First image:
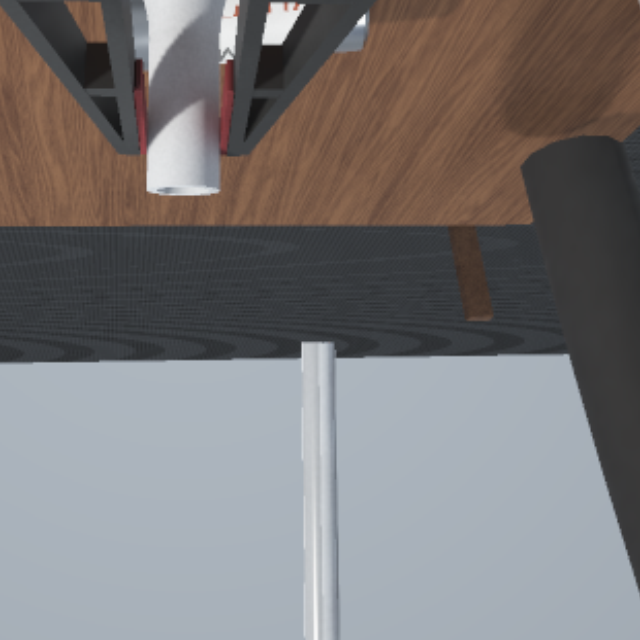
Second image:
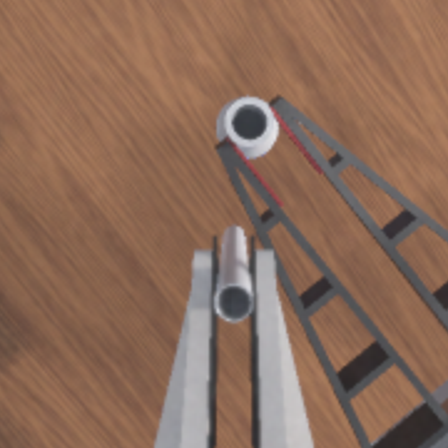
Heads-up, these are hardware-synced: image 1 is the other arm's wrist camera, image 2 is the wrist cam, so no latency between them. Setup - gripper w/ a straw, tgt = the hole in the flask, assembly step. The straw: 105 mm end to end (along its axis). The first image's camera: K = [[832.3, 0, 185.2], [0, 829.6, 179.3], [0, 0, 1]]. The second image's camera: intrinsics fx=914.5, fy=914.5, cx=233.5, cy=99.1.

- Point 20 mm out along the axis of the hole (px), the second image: (250, 119)
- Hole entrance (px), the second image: (249, 122)
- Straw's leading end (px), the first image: (318, 342)
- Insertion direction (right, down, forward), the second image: [0.00, 0.06, 1.00]
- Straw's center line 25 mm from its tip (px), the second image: (233, 245)
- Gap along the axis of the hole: 28 mm
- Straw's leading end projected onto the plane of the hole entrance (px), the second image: (233, 227)
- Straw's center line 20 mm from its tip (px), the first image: (320, 468)
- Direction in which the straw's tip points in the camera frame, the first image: [0.01, -0.99, 0.15]

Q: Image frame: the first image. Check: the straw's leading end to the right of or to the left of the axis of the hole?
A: Right

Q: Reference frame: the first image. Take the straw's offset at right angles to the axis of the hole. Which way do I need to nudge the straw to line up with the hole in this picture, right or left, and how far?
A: Left, 24 mm
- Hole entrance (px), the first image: (183, 190)
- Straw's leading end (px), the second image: (233, 236)

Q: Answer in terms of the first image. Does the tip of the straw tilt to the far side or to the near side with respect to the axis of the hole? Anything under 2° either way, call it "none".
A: none

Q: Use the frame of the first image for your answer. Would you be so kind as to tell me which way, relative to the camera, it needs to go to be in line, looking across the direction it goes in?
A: Away from the camera

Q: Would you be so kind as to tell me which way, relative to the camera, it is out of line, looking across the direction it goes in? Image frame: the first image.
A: Toward the camera
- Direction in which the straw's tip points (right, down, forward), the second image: [0.00, 0.06, 1.00]
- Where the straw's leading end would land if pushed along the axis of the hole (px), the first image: (315, 175)
